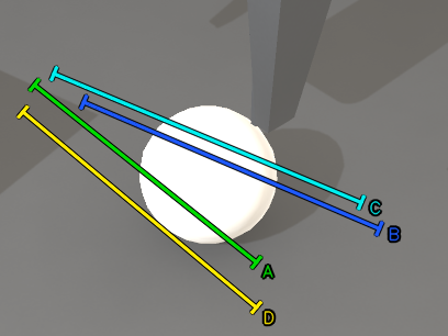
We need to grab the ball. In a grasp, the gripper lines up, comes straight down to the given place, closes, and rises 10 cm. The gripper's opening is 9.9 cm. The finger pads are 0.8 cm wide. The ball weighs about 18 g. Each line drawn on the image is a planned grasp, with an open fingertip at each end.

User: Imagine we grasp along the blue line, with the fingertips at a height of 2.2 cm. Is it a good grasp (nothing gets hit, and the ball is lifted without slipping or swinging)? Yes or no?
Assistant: Yes
